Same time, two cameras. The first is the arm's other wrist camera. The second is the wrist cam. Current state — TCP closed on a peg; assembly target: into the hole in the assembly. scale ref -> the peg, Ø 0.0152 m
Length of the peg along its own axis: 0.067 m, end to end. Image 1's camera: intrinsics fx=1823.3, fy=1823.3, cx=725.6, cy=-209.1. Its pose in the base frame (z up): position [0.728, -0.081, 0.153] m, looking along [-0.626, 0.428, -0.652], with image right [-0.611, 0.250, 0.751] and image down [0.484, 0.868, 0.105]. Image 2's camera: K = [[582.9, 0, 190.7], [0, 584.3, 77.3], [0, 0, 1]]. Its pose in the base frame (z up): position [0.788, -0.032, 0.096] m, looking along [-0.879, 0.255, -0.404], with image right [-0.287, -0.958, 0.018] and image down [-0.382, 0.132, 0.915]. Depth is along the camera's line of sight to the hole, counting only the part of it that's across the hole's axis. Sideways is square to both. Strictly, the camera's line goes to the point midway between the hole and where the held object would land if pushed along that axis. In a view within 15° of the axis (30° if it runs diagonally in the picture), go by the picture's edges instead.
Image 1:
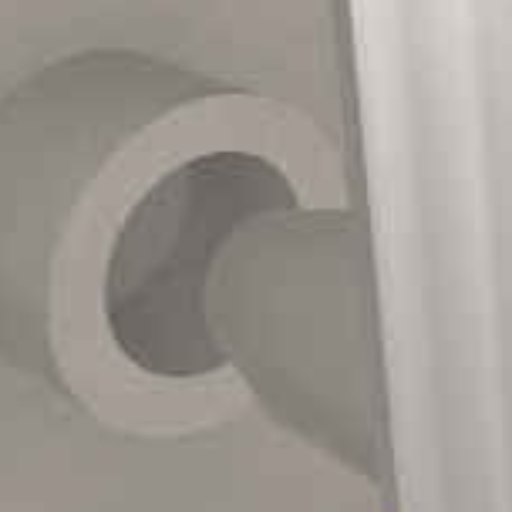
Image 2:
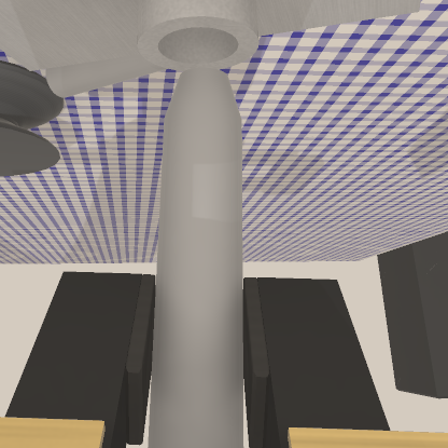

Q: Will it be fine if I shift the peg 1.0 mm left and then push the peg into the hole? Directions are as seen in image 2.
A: No. Tilt the peg's tail end 3 deg right, pivoting on its leading end. Then make that move, and push it straight in.
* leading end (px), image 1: (262, 278)
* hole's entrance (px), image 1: (208, 263)
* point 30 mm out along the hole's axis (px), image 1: (481, 396)
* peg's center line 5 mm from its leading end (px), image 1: (306, 301)
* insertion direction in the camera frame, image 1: [-0.75, -0.11, 0.65]
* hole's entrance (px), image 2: (198, 46)
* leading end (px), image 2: (203, 77)
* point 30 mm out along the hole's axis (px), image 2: (201, 191)
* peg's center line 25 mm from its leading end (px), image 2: (201, 202)
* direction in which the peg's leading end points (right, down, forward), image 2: [0.03, -0.92, 0.39]
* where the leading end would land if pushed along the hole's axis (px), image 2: (203, 46)
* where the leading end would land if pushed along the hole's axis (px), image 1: (206, 251)
